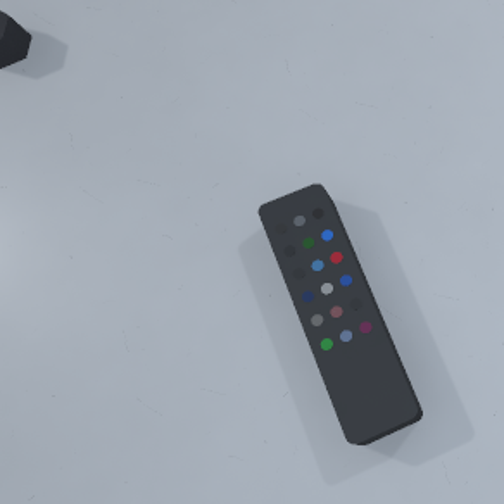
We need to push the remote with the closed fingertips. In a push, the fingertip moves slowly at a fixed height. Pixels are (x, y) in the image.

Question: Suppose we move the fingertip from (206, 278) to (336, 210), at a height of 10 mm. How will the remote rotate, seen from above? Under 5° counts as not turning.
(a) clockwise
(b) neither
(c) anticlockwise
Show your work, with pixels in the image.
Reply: In the image, it goes mostly right.
The center of mass is at (339, 310).
The push's line passes above the center of mass.
Pushing right, above the center of mass, turns it clockwise.
Answer: a
